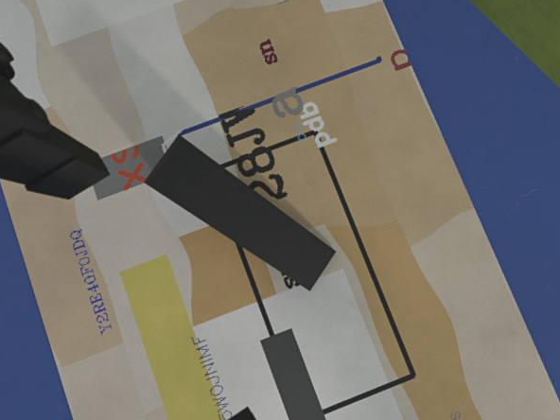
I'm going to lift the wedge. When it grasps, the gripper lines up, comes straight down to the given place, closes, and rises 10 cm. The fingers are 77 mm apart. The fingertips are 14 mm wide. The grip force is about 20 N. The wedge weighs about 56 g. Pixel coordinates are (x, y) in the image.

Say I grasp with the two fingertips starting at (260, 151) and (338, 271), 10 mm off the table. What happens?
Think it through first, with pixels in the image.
Way in: clear.
The fingers overlap it by 8 mm from their tips.
They meet a corner or a slope.
That's too steep for friction to hold.
Answer: It slips out of the fingers as they lift.
